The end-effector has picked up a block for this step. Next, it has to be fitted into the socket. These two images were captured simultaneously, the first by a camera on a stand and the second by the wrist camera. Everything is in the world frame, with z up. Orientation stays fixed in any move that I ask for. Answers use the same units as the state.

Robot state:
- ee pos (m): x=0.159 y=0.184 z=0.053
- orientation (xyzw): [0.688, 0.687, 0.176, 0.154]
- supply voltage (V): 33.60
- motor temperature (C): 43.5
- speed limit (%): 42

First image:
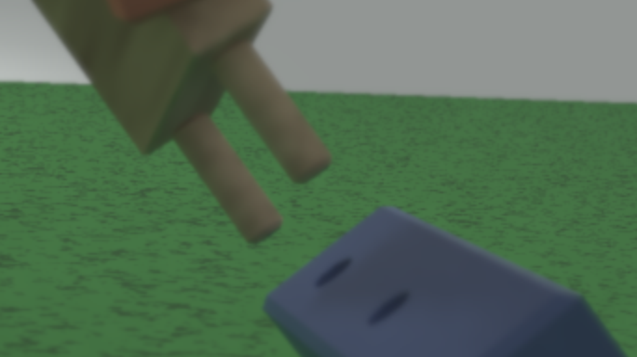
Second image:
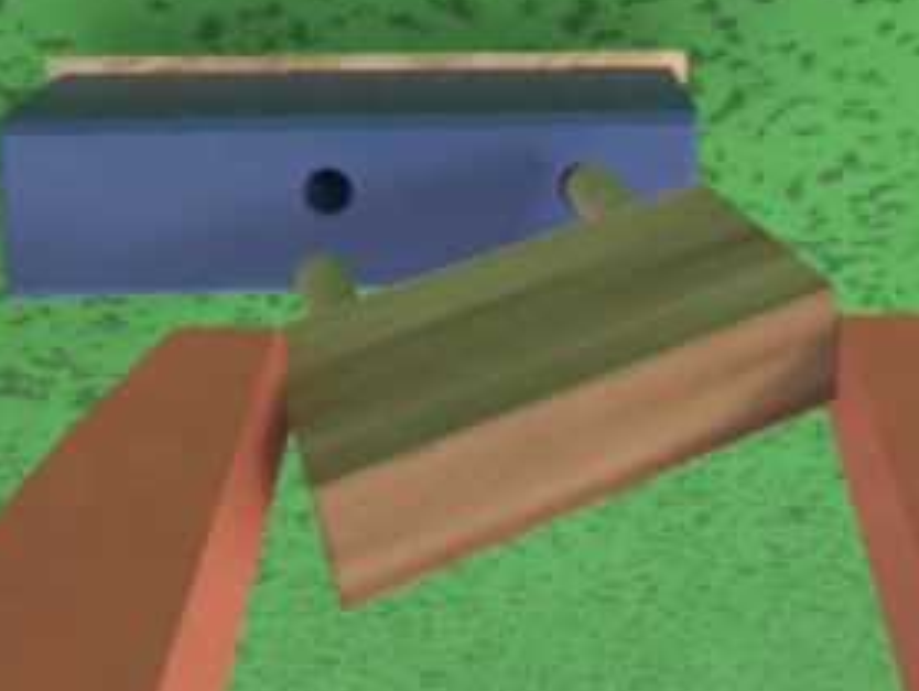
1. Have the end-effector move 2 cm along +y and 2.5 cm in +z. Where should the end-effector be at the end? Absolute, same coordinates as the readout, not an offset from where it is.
x=0.159 y=0.204 z=0.078
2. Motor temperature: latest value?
43.5 C
